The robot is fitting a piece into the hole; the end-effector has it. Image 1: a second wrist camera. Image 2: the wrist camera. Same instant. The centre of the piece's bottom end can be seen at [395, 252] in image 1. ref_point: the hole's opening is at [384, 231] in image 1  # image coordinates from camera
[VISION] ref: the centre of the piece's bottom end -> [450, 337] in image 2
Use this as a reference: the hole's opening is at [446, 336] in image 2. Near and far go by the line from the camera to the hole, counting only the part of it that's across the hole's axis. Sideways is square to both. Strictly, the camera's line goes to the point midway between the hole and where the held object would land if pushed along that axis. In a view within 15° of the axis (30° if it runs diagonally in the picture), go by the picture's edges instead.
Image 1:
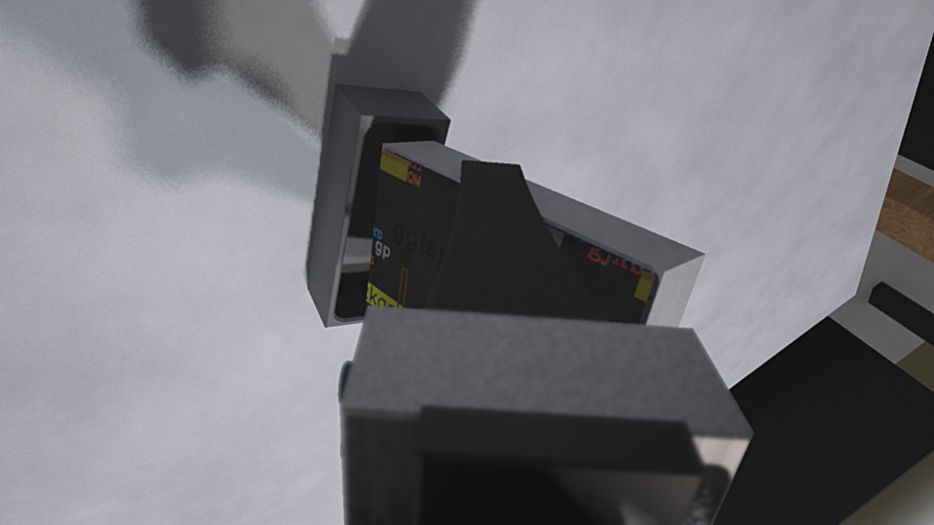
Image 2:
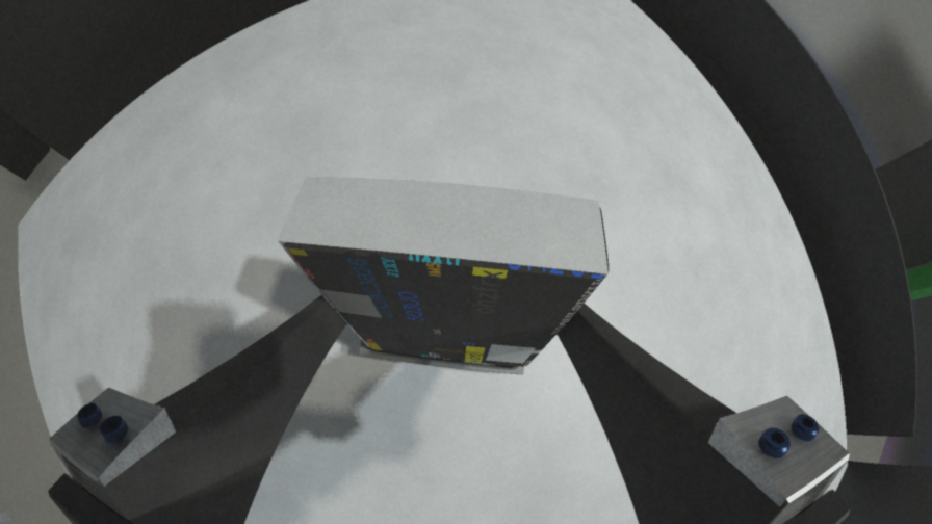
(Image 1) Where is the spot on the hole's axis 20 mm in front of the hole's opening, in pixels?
[406, 265]
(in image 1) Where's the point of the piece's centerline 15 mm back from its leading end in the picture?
[424, 271]
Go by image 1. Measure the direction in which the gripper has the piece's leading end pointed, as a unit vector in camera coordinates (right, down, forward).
[-0.70, -0.40, 0.59]
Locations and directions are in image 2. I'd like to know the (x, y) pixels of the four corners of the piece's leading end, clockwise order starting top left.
[377, 307], [530, 324], [528, 365], [369, 347]
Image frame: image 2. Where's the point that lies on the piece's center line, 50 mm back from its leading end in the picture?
[447, 293]
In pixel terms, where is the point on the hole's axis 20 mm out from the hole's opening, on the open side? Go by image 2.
[451, 335]
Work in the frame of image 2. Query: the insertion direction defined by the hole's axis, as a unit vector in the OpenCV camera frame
[-0.14, 0.21, 0.97]
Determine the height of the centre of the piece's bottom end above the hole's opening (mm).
12 mm
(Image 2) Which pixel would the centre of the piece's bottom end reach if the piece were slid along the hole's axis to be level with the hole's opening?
[447, 337]
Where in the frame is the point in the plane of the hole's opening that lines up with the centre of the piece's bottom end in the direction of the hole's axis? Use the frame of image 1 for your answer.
[382, 233]
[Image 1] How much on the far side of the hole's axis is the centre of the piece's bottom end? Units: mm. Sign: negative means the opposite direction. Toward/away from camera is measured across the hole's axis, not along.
0
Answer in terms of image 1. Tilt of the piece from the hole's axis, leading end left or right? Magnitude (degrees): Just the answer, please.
left, 17°
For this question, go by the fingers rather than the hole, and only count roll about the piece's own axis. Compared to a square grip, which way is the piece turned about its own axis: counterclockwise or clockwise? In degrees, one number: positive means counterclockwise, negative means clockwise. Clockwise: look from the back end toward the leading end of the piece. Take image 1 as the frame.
-7
